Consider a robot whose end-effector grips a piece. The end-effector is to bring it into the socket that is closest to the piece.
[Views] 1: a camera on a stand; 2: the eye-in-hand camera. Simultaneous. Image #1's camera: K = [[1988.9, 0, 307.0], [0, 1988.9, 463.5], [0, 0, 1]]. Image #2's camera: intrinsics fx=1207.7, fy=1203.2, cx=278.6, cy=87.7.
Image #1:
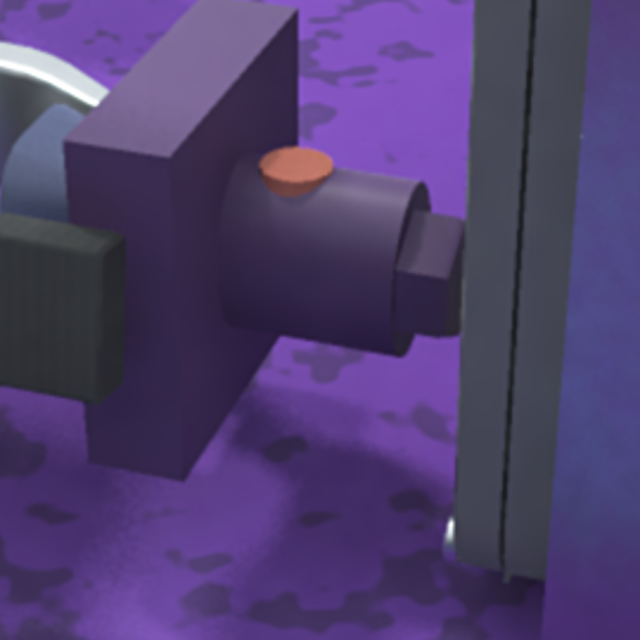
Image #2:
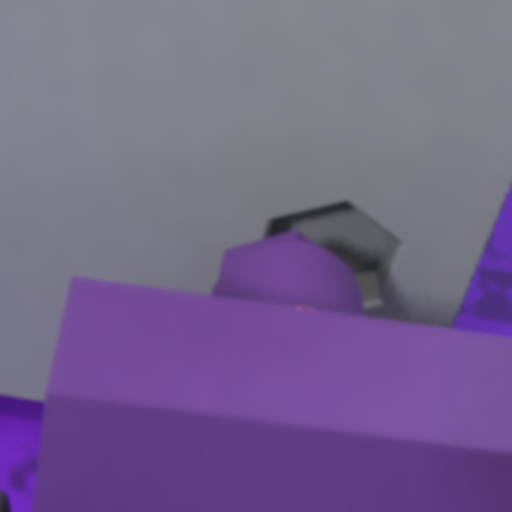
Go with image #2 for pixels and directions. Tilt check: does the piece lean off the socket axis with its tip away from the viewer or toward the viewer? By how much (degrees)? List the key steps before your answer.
If it were straight, the piece would be seen about 41° from end-on
It's seen about 41° from end-on
Its back end leans 41 - 41 = 0°
=> 0 degrees

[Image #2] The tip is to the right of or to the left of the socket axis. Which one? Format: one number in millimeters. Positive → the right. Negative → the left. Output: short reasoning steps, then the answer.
Tip at (282, 284), socket at (327, 262)
Gap along the axis ≈ 5.6 mm
Pushed straight in, it lands at (282, 251)
Its miss has a component of 44.6 px to the left
Scale that way ≈ 8.88 px/mm
Offset = 44.6 / 8.88 = 5.0 mm
=> -5.0

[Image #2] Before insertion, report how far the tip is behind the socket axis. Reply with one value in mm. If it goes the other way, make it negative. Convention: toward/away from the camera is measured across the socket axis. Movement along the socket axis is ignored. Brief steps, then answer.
Image #2: tip at (282, 284), socket at (327, 262)
Image #1: tip at (462, 279), socket at (497, 315)
Let g be the gap along the axis, d the offset away from image #2's camera, and s the offset to the right in image #2
s ≈ -5.0 mm
In image #2 it looks 2.1 mm out along the axis: 0.65 g + 0.76 d + 0.02 s = 2.1
In image #1 it looks 4.7 mm out along the axis: 0.98 g - 0.06 d + 0.17 s = 4.7
Solving: g = 5.5 mm, d = -1.9 mm
=> -1.9

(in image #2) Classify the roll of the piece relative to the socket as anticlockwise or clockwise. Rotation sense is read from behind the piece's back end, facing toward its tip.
anticlockwise
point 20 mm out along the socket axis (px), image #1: (330, 286)
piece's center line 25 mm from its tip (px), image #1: (260, 244)
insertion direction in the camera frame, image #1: [0.95, 0.19, -0.26]
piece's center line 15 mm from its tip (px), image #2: (282, 386)
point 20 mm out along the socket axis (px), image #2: (334, 393)
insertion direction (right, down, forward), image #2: [0.00, -0.53, 0.85]
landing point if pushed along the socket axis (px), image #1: (508, 287)
